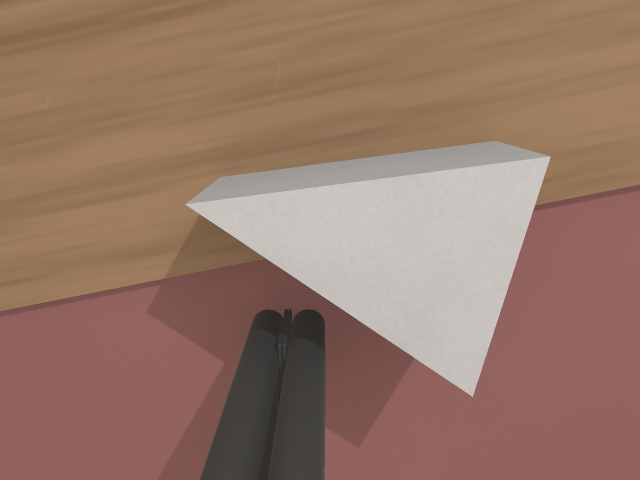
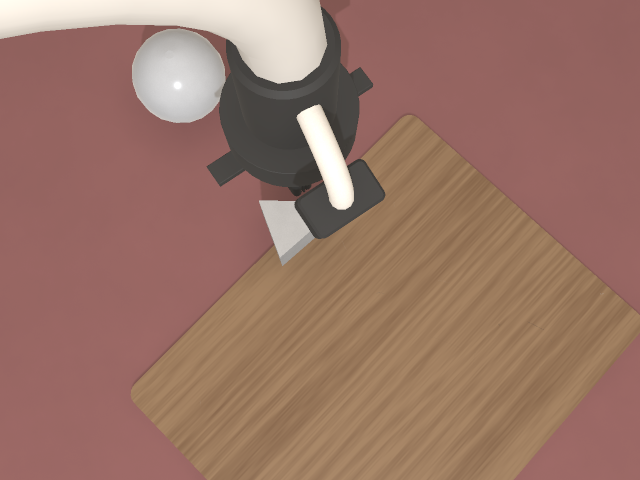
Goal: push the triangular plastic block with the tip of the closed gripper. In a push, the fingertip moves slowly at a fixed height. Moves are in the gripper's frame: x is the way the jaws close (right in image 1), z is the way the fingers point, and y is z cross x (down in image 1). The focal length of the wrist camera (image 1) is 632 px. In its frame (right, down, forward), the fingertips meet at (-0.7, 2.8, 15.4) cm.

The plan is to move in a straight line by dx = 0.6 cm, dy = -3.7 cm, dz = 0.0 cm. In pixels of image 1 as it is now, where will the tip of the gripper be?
(310, 202)

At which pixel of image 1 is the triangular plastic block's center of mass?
(392, 234)

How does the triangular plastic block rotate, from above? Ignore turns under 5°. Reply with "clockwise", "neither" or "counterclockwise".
clockwise

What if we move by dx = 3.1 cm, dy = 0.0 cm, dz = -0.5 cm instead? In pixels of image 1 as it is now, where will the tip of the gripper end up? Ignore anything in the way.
(418, 362)

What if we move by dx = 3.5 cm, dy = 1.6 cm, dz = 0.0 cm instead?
(433, 412)

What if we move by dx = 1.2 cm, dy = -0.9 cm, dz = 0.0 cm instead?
(339, 319)
